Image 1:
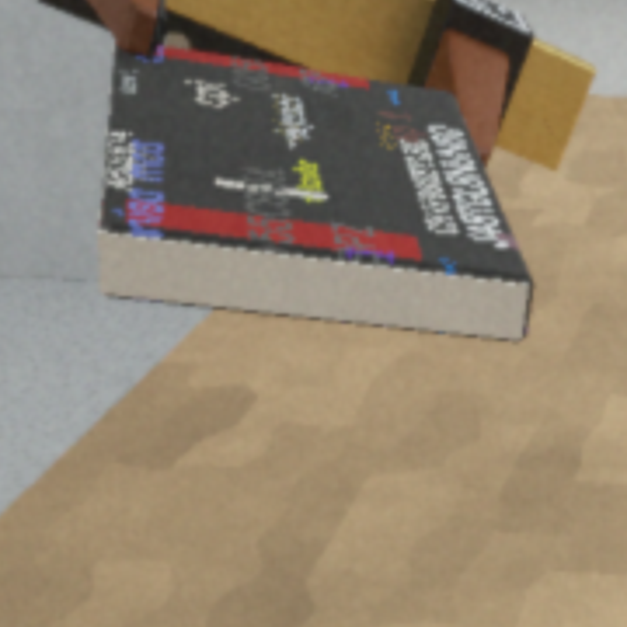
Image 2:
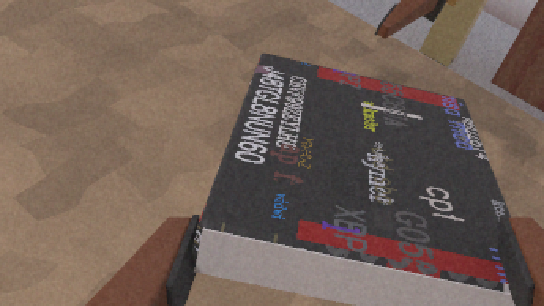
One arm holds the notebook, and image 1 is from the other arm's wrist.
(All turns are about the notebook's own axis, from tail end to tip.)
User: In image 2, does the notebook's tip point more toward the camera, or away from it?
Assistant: Away
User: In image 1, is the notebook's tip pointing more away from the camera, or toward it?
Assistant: Toward
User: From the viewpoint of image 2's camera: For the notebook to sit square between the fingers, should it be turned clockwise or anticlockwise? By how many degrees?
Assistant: Anticlockwise, 14.0°
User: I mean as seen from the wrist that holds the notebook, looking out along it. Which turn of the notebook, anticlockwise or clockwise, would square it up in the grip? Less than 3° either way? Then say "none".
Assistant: Anticlockwise
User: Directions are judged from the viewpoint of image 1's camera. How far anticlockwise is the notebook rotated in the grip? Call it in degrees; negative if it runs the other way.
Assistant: +14.0
